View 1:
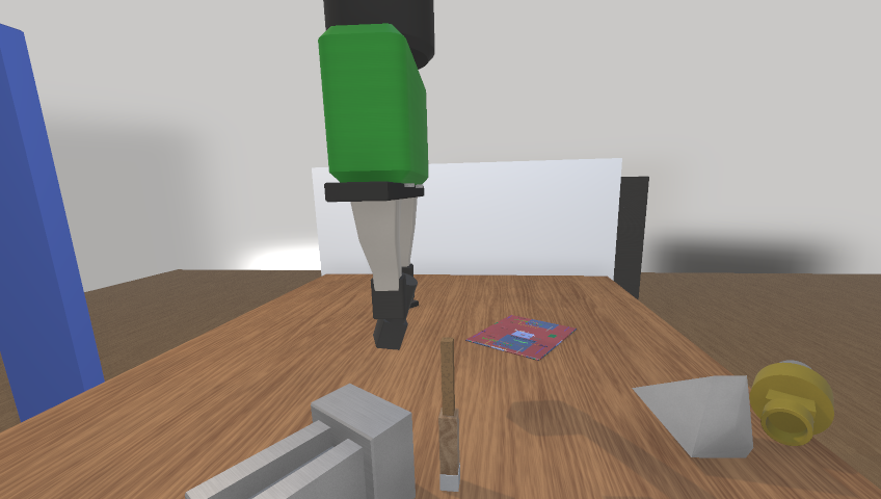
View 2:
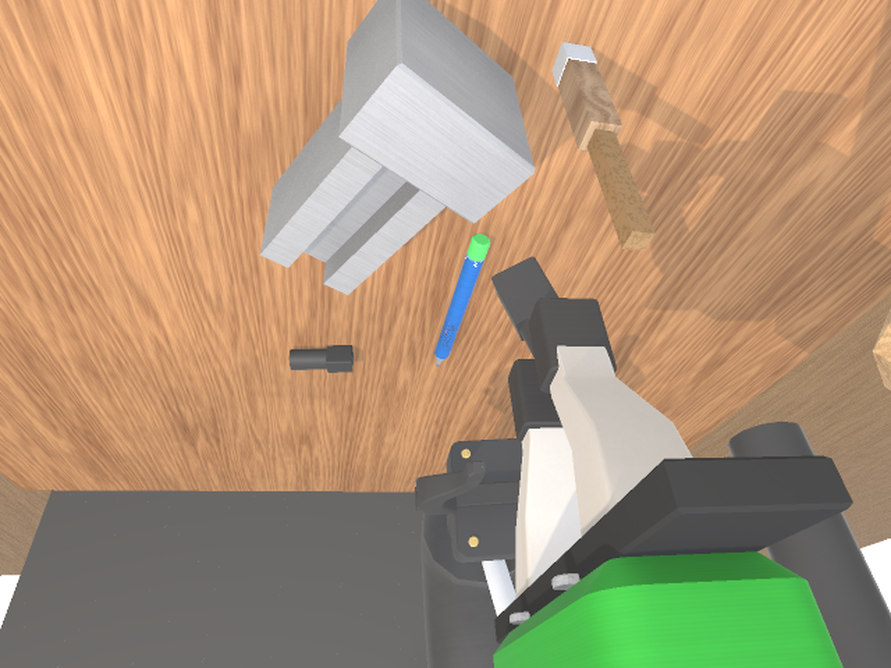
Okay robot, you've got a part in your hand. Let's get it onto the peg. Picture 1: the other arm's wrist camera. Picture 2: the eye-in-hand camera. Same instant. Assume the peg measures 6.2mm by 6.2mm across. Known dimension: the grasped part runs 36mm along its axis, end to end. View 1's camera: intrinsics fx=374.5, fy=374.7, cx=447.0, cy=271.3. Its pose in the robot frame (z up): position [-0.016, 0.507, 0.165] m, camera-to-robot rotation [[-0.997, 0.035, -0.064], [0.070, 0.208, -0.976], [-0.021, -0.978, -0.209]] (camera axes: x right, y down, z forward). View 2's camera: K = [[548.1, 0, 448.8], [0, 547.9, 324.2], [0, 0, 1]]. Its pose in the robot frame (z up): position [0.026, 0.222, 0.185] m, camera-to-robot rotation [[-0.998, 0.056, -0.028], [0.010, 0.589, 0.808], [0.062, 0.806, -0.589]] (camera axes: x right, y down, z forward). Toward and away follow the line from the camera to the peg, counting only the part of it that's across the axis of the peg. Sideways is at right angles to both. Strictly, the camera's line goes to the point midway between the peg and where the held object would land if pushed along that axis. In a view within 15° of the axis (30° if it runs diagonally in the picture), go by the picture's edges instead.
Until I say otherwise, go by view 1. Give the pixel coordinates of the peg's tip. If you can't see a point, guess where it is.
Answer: (447, 339)

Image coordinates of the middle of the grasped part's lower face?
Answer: (386, 342)

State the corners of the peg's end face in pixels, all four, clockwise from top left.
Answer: (442, 337), (453, 337), (452, 342), (440, 341)

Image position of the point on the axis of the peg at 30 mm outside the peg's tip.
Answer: (445, 284)

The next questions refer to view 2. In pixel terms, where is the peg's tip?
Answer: (638, 241)

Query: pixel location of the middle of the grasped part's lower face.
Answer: (515, 276)

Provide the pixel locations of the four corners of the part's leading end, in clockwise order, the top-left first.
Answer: (490, 276), (534, 254), (538, 276), (498, 296)

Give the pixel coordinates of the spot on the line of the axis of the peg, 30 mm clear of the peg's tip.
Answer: (674, 338)

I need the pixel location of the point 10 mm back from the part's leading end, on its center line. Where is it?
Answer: (532, 307)

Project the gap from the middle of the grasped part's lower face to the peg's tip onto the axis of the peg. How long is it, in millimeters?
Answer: 3.1 mm

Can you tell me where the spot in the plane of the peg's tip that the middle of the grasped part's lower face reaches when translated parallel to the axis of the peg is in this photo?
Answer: (513, 267)

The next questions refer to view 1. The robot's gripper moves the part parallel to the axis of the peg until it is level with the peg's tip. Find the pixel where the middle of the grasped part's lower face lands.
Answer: (386, 348)

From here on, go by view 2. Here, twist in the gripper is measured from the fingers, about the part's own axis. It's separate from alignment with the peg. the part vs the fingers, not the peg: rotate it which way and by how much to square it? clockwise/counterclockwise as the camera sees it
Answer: clockwise, 24°

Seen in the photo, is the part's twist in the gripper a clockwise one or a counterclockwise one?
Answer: It's a counterclockwise twist.

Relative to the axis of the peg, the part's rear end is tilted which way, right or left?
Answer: Right

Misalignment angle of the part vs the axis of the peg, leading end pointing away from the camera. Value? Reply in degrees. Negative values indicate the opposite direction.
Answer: -14

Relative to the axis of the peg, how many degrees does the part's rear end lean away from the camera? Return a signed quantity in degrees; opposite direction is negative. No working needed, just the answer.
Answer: +14

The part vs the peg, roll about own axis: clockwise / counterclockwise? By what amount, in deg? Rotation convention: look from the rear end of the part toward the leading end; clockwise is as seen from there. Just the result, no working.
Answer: 28° counterclockwise

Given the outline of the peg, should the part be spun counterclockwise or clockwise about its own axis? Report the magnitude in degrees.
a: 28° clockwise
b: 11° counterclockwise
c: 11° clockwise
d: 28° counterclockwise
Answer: a

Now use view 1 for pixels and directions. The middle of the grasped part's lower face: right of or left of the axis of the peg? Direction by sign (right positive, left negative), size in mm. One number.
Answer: -31.2

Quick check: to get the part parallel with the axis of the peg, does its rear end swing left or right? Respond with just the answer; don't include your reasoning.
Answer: Left
